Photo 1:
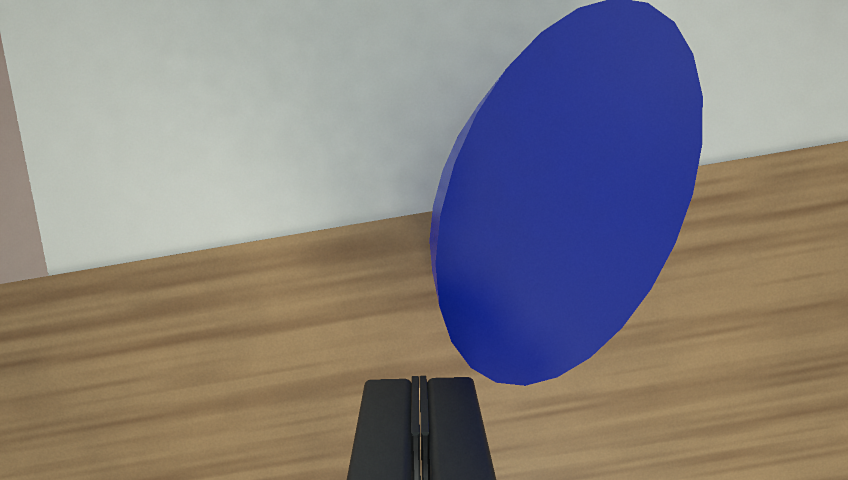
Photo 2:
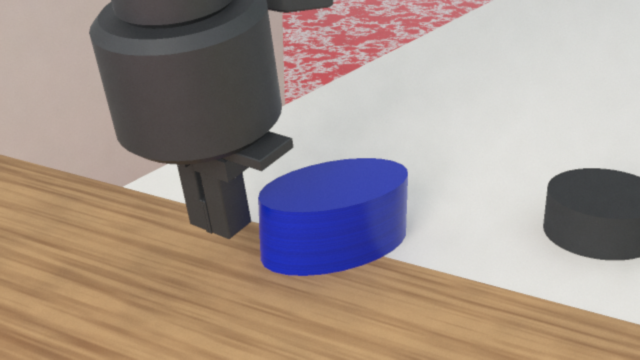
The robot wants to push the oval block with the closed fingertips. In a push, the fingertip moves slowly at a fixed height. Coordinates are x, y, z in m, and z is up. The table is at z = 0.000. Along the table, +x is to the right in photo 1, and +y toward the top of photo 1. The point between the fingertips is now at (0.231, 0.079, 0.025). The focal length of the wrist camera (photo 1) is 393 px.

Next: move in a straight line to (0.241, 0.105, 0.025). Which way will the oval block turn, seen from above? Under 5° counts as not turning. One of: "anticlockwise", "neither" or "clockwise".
neither
